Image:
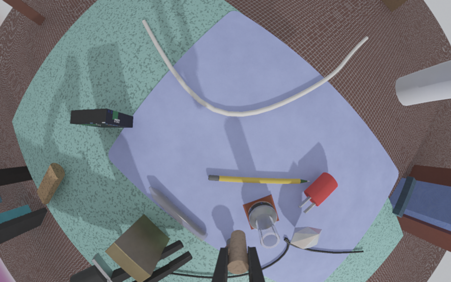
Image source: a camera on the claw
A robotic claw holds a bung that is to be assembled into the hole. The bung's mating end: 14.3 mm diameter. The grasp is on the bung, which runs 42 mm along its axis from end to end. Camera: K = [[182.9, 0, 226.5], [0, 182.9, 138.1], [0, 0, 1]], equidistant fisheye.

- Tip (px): (238, 235)
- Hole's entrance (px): (270, 240)
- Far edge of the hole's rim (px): (271, 246)
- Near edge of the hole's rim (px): (269, 234)
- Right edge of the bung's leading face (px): (245, 234)
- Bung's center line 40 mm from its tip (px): (238, 265)
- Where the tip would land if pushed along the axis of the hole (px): (238, 230)
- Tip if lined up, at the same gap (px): (271, 246)
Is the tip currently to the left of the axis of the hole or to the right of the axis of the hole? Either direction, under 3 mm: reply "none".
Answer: Left
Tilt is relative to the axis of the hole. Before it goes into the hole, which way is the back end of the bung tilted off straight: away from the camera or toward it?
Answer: The back end is tilted 4.2° away from the camera.
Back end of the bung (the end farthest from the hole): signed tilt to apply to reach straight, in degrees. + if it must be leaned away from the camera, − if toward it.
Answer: -4.2°
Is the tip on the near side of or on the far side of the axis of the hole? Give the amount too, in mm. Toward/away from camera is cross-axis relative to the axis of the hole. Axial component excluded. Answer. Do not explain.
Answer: Near side, 19.1 mm
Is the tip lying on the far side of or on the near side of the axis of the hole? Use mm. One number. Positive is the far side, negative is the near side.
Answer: -19.1
